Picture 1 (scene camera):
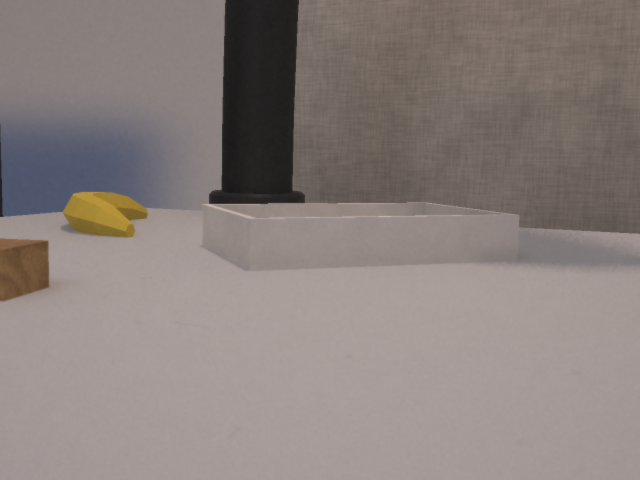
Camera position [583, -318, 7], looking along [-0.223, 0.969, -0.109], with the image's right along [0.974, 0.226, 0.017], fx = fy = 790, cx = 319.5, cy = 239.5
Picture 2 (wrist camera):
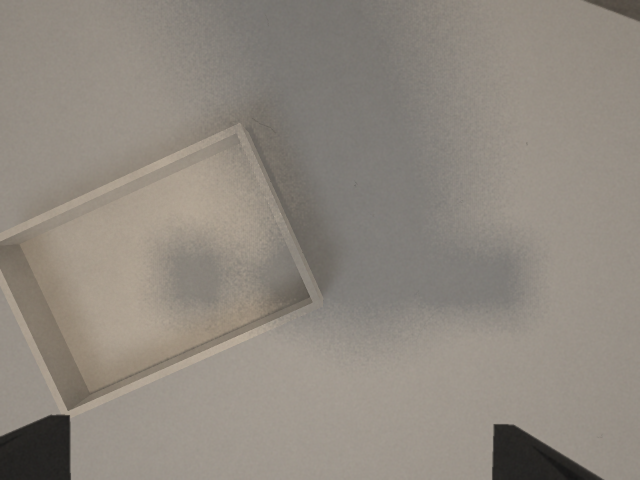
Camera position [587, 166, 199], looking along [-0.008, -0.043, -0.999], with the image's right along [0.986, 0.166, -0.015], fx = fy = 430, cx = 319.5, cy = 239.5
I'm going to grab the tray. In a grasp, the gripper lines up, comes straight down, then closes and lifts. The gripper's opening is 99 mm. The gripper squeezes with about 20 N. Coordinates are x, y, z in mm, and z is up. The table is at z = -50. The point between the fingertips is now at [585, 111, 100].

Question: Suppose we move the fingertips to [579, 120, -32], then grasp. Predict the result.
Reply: It's held firmly, and lifts cleanly.

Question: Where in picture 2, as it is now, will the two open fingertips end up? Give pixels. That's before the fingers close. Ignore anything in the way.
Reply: [206, 302] and [389, 305]

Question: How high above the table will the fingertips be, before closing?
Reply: 18 mm

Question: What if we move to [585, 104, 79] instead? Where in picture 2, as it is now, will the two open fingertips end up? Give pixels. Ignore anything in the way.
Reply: [111, 433] and [458, 441]

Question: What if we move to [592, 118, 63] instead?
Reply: [163, 370] and [472, 377]

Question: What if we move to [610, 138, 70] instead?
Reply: [225, 324] and [554, 330]
